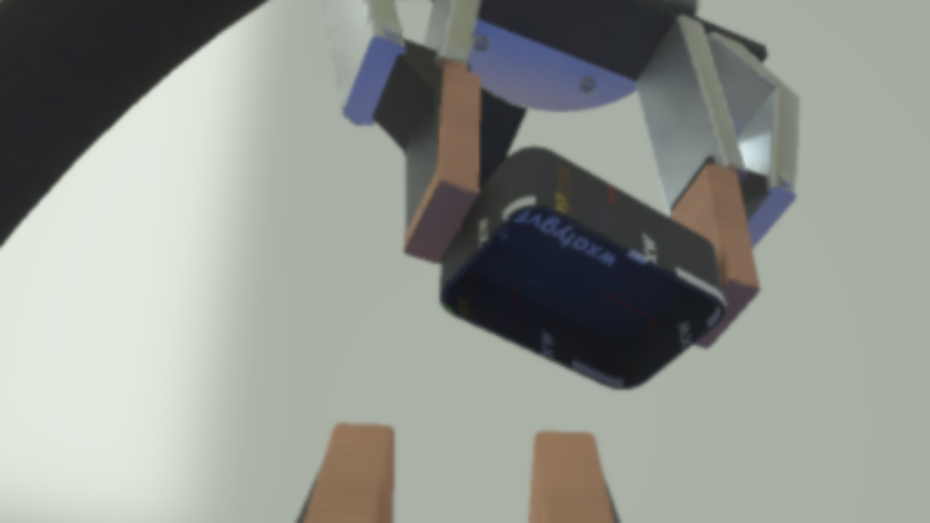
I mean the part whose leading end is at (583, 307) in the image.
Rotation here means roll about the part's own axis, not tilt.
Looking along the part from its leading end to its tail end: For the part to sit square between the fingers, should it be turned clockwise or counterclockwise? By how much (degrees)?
counterclockwise, 10.7 deg
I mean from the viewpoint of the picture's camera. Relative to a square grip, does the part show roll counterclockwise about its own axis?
no
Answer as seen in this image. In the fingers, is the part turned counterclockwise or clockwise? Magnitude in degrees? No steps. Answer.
clockwise, 10.7 deg
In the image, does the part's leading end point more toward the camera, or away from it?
toward
